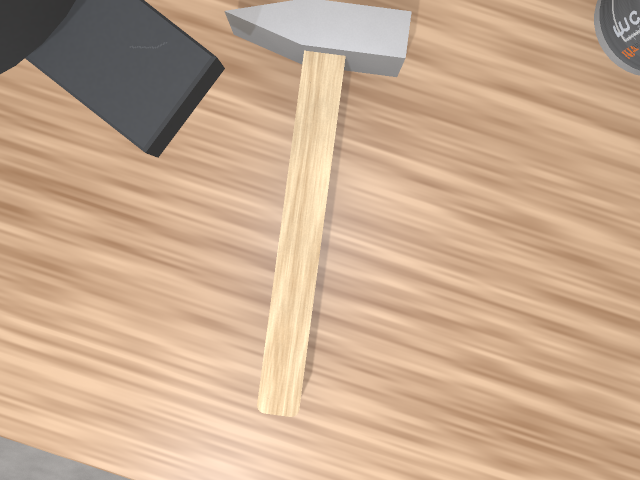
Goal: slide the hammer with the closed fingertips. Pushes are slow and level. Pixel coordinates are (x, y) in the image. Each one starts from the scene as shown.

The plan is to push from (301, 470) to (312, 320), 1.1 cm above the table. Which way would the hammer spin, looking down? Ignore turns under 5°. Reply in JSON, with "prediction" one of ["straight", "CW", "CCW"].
{"prediction": "straight"}

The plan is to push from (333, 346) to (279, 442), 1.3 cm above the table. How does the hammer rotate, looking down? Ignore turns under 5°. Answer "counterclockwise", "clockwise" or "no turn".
no turn
